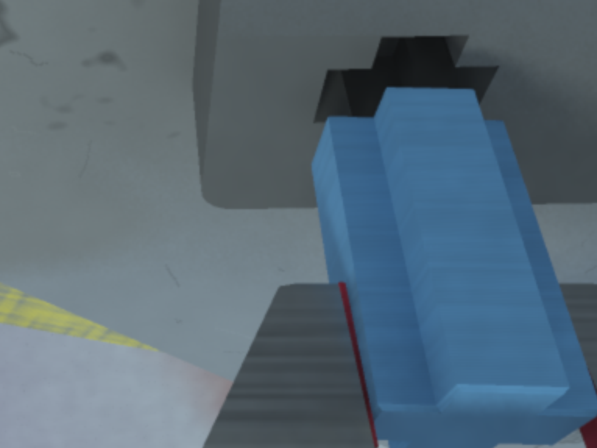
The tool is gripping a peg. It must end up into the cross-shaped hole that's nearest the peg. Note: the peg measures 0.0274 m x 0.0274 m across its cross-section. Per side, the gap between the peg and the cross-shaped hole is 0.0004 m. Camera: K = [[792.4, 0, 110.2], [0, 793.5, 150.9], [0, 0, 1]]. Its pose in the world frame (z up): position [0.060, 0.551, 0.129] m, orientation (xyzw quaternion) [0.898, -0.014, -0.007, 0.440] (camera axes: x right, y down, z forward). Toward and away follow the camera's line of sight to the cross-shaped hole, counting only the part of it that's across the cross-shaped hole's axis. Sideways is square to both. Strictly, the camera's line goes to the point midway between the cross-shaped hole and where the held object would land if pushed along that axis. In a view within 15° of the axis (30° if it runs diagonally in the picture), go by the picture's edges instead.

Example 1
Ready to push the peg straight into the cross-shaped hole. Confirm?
Not yet. Swing the peg's tail end 2° right, pivoting on its tip. Move the peg 0.0020 m right and 0.0011 m to the far side. Then guide it straight in.
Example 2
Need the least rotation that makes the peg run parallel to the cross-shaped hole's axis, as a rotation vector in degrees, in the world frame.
[-1, 2, 0]
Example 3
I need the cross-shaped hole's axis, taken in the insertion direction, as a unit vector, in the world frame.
[0.00, 0.00, -1.00]
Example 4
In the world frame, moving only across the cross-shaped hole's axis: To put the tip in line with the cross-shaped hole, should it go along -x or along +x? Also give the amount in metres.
+x, 0.0023 m
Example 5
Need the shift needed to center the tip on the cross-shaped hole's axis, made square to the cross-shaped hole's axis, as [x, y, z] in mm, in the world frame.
[2.3, -0.2, 0.0]
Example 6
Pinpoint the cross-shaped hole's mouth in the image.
(402, 95)
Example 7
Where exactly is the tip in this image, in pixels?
(402, 140)
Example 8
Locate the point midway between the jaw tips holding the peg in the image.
(439, 288)
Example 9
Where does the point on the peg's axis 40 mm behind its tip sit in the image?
(458, 377)
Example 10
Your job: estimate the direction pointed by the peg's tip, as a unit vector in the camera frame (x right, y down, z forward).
[0.03, -0.80, 0.60]
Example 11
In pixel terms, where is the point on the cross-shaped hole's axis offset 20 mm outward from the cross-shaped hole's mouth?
(431, 190)
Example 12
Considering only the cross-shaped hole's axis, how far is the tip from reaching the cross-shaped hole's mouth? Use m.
0.0100 m
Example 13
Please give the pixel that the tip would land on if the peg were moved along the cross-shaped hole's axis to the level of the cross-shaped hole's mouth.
(389, 94)
